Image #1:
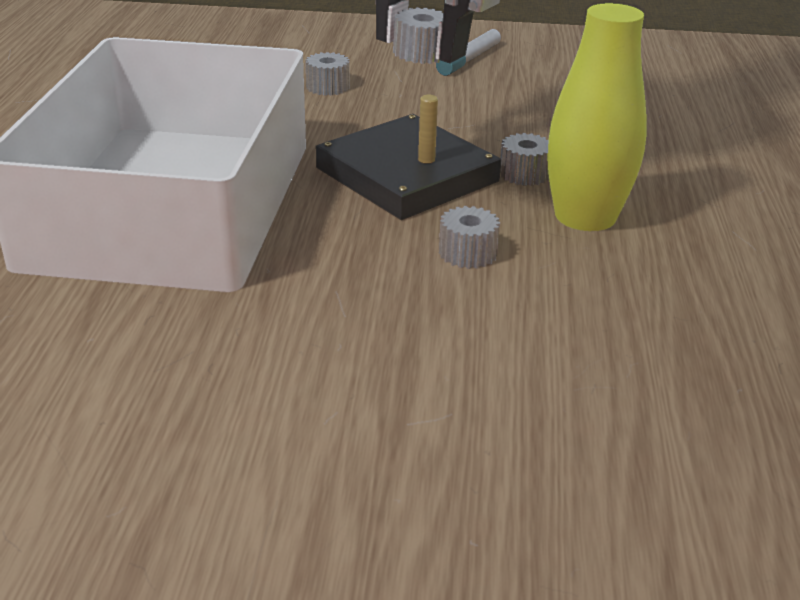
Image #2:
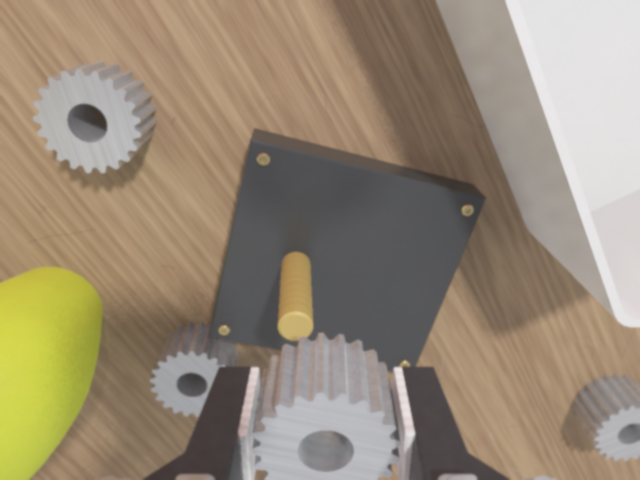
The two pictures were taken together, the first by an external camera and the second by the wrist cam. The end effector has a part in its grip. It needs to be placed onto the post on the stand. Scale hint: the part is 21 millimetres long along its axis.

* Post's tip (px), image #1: (429, 97)
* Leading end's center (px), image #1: (420, 52)
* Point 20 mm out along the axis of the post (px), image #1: (430, 64)
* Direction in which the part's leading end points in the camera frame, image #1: [-0.06, 0.81, 0.59]
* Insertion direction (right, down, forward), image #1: [-0.02, 0.82, 0.57]
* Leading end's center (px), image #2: (325, 386)
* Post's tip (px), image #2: (295, 327)
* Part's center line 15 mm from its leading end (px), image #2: (325, 431)
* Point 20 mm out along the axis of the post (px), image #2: (295, 371)
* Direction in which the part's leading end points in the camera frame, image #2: [0.00, -0.42, 0.91]
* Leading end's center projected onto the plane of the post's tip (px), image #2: (321, 329)
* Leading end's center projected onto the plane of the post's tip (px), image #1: (419, 93)

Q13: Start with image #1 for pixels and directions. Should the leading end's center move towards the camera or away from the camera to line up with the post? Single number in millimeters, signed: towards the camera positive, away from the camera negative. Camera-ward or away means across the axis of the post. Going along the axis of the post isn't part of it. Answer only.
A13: +4.9

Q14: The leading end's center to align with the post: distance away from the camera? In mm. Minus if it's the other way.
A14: -4.9

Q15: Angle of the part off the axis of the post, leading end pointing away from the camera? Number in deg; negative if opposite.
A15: +1

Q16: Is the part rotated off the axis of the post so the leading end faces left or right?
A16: Left

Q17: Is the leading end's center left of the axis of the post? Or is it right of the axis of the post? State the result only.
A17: Left

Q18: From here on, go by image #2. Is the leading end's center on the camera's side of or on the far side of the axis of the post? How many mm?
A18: 1.0 mm to the far side

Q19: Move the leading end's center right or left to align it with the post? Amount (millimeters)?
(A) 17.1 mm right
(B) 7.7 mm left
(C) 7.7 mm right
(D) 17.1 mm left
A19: B

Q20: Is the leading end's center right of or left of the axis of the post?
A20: Right
